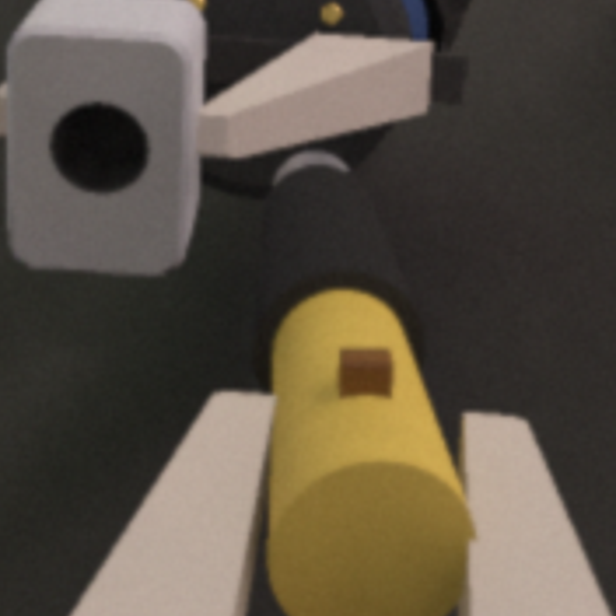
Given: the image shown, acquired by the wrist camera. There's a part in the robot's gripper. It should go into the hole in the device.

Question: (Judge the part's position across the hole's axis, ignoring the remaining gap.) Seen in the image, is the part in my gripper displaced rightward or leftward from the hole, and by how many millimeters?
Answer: Rightward, 33 mm
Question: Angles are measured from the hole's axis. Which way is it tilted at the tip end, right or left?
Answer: left
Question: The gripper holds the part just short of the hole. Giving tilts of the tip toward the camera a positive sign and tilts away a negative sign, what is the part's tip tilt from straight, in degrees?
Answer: -6°
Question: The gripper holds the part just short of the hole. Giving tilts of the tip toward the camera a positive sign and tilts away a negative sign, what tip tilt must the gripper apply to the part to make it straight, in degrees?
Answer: +6°
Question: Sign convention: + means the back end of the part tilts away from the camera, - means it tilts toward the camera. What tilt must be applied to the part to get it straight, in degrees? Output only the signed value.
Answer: +6
